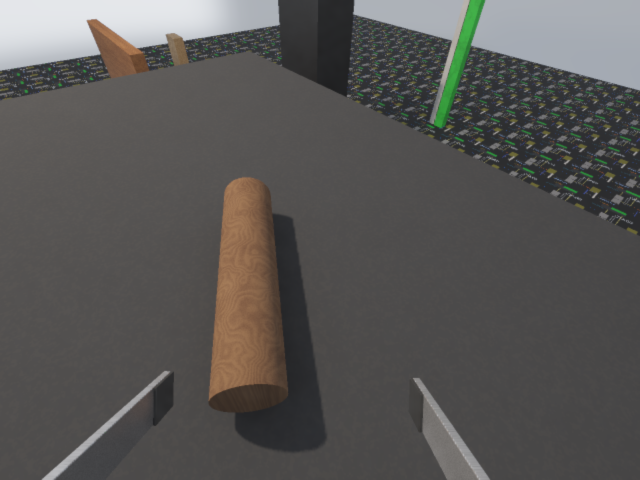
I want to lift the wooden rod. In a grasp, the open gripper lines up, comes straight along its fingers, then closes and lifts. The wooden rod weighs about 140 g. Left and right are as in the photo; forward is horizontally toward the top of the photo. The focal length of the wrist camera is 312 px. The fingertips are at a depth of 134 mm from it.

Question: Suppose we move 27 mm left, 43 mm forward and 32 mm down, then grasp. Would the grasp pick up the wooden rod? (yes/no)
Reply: yes
